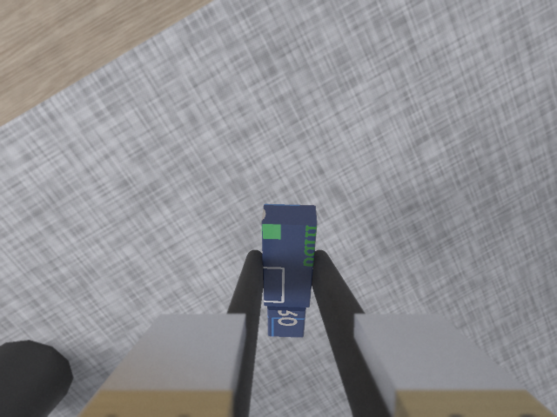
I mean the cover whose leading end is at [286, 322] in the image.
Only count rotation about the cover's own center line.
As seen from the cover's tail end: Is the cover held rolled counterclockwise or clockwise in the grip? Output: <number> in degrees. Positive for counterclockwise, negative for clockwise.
-2
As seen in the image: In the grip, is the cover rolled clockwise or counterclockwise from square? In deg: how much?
Clockwise, 2°
